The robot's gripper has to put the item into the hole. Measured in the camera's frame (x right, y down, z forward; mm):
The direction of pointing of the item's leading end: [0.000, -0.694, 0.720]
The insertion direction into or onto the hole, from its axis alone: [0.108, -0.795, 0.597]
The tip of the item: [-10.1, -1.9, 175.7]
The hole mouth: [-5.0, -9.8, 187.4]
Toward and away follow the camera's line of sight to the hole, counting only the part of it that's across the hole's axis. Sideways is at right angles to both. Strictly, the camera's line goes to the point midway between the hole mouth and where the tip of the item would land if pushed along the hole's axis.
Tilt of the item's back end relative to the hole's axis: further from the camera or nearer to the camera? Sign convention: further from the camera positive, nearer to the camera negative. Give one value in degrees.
-10
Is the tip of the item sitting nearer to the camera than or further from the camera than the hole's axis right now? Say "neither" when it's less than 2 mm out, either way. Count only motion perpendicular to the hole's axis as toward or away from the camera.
Nearer
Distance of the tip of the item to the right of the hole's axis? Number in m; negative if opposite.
-0.0042
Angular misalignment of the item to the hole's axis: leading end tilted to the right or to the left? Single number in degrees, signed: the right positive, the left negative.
-5
